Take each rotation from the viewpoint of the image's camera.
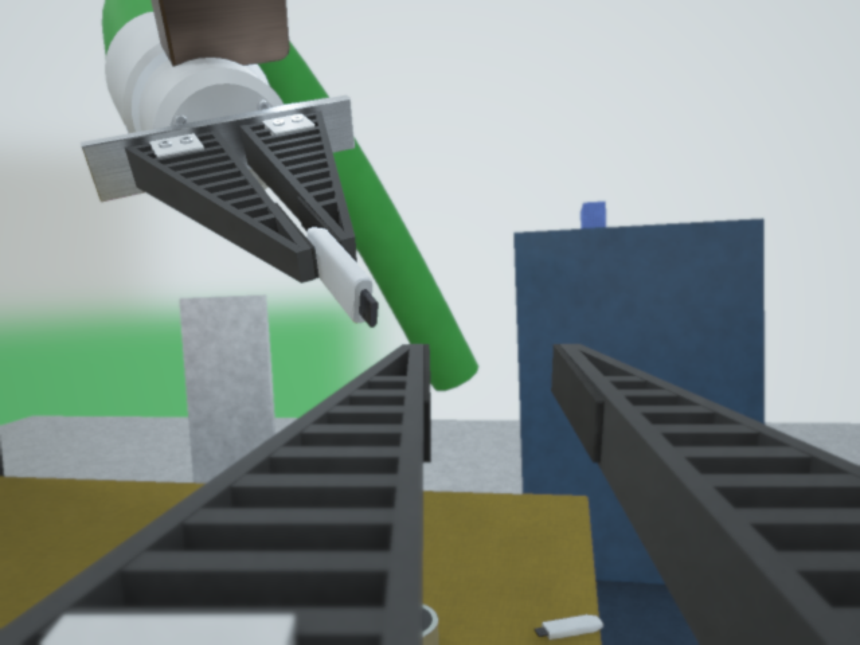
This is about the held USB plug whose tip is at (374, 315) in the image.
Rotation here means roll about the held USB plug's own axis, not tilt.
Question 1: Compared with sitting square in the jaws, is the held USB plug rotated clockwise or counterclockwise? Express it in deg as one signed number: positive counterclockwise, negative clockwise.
-8
